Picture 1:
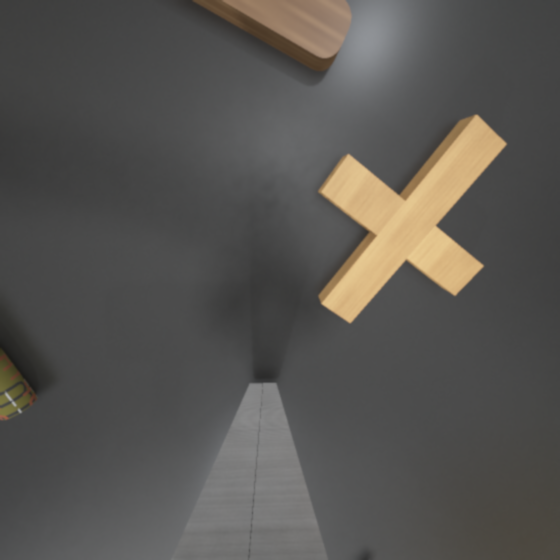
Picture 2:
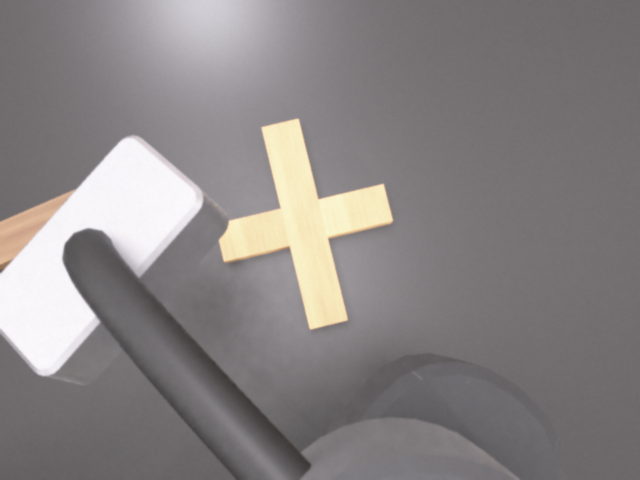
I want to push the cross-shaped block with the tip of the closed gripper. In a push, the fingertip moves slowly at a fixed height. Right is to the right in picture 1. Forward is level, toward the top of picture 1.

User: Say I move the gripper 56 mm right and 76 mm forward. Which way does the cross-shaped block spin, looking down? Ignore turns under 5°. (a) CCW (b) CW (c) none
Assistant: c

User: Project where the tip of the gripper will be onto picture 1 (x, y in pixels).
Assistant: (381, 254)

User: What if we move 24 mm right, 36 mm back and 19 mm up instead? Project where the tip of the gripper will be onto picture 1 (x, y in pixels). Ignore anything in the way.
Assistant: (310, 473)

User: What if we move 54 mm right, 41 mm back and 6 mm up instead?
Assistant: (358, 456)
